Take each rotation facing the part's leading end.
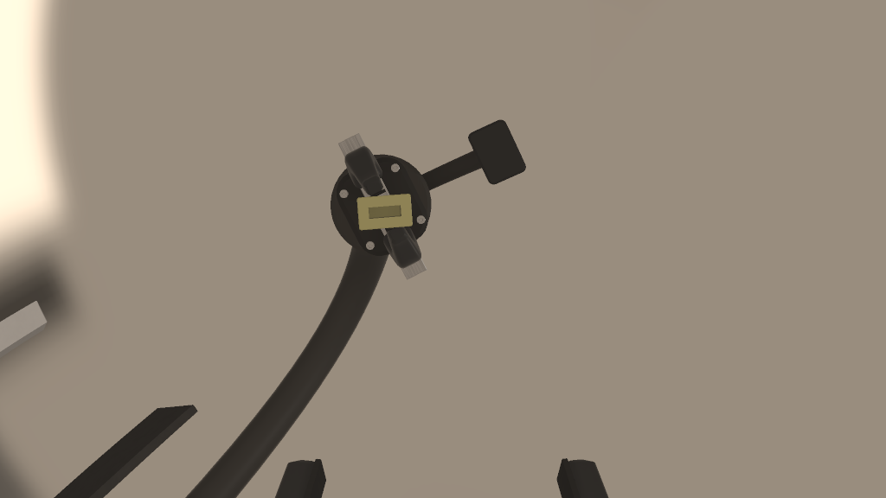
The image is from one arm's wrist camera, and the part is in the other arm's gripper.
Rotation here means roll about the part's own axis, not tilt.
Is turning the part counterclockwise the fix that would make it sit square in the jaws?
yes
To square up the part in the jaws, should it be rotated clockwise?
no
